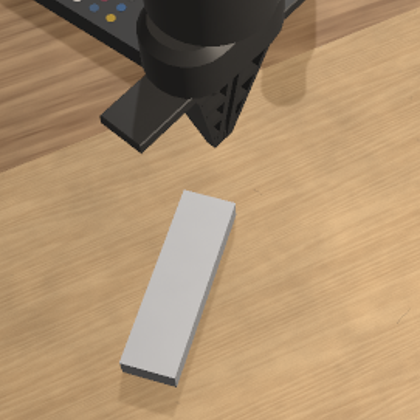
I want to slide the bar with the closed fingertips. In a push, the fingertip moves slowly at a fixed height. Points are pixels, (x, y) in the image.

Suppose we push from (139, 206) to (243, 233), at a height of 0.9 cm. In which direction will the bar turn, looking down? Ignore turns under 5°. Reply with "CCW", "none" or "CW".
CW
